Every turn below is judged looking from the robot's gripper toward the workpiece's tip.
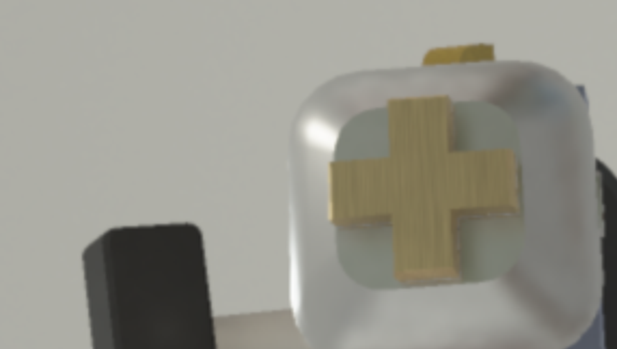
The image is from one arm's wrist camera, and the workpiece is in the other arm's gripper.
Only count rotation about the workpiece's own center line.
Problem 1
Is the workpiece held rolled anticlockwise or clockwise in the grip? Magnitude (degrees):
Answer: 2° anticlockwise
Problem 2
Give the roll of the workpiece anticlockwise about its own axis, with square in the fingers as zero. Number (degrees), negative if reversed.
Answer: +2
